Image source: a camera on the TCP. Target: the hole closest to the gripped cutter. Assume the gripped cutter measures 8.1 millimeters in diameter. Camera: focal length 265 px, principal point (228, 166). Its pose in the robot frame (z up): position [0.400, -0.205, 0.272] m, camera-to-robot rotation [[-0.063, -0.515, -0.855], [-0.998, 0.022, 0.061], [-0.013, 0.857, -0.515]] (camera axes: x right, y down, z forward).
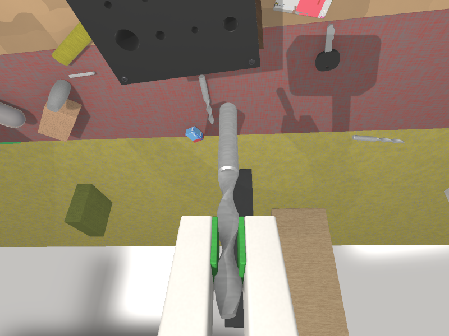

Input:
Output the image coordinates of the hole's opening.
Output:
(230, 24)
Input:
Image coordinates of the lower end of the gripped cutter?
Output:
(228, 108)
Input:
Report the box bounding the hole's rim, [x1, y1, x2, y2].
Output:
[223, 17, 237, 31]
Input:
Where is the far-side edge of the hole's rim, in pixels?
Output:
(230, 31)
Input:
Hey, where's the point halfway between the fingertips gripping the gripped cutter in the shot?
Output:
(228, 232)
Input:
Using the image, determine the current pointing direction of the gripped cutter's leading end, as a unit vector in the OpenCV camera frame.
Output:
[0.00, -0.78, 0.63]
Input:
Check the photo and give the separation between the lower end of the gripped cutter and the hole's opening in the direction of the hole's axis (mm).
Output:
63.0 mm
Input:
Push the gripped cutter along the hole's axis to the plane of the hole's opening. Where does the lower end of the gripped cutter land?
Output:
(229, 30)
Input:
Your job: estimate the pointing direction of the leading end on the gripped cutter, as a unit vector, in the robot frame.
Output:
[-0.14, 0.02, -0.99]
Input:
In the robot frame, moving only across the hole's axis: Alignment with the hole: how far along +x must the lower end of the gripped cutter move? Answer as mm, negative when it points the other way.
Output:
+4.0
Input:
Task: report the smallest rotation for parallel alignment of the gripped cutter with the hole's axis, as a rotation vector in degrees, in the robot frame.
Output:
[-1, -8, 0]
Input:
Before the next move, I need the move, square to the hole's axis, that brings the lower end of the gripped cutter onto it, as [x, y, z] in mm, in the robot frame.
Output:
[4.0, -0.8, 0.0]
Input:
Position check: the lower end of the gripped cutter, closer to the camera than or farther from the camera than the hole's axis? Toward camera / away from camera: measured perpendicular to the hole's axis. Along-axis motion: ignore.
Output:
Farther
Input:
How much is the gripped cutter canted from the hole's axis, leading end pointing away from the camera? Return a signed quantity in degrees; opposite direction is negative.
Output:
+8
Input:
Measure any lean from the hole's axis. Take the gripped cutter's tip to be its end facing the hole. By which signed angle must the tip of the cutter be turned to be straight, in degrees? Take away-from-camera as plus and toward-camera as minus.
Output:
-8°
